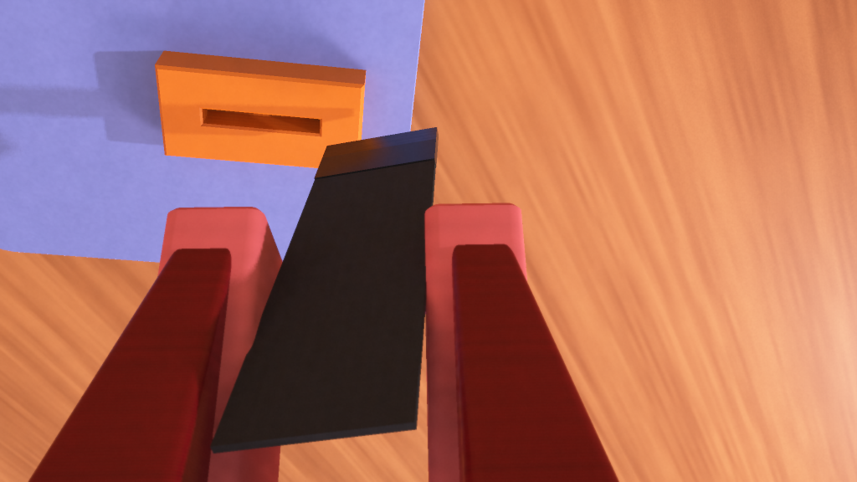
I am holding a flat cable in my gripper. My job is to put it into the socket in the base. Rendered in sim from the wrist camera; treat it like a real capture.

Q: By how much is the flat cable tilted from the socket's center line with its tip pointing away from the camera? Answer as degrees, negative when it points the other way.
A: 6
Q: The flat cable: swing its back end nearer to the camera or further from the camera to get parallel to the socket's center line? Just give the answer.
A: further
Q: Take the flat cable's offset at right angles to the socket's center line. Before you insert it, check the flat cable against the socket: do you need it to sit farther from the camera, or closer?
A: Farther
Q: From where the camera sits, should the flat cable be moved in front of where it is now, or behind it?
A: behind
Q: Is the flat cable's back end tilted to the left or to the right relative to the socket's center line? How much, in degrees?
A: left, 5°
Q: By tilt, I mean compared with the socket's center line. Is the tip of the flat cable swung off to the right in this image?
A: Yes.
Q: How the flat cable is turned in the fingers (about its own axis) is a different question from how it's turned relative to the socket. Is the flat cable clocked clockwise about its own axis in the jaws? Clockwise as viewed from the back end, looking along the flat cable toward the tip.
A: no
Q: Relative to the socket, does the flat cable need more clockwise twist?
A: Yes.
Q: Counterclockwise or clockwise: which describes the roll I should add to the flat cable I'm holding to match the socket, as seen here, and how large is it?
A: Clockwise, 18°.
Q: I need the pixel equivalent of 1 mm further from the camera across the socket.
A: 6.4
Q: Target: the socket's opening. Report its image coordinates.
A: (261, 122)
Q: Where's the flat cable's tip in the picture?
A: (382, 140)
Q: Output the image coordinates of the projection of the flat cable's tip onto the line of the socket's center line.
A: (254, 142)
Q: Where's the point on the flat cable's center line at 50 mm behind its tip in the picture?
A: (321, 399)
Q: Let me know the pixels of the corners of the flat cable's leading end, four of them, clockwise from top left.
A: (326, 145), (437, 126), (438, 135), (329, 153)
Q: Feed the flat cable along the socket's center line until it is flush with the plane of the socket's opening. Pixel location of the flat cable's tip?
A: (383, 120)
